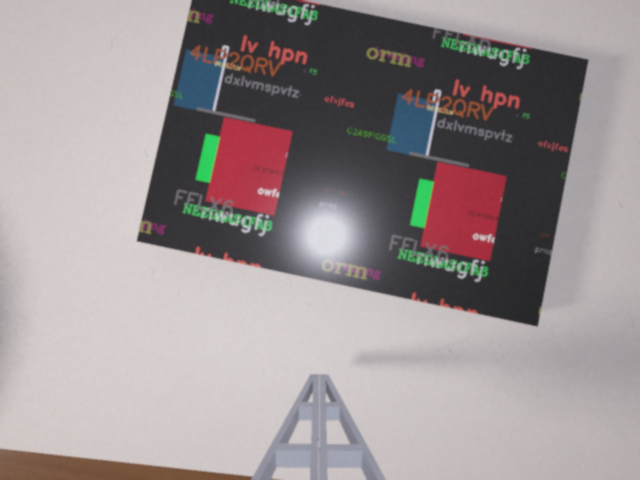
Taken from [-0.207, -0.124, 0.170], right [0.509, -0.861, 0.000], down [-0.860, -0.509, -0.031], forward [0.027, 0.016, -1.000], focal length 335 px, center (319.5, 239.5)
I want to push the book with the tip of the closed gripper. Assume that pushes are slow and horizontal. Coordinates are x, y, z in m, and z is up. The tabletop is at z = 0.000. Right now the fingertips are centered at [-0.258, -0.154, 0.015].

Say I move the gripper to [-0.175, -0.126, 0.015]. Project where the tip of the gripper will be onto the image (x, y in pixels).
[358, 191]

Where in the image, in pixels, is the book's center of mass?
[361, 156]

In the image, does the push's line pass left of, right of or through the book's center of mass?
Through it

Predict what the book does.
It slides along with almost no turn.

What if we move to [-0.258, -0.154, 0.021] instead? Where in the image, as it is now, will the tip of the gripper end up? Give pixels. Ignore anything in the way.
[319, 385]

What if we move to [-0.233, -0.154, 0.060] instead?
[358, 365]
